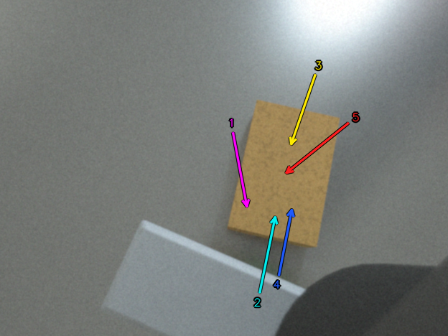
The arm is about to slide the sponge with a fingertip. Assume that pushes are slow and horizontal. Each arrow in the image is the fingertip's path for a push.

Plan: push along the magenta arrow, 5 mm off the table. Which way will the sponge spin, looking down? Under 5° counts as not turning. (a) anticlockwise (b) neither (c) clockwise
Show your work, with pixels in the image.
The push goes from (233, 132) to (246, 206).
In the image, it goes mostly down.
The center of mass is at (282, 174).
The push's line passes left of the center of mass.
Pushing down, left of the center of mass, turns it counterclockwise.
Answer: a
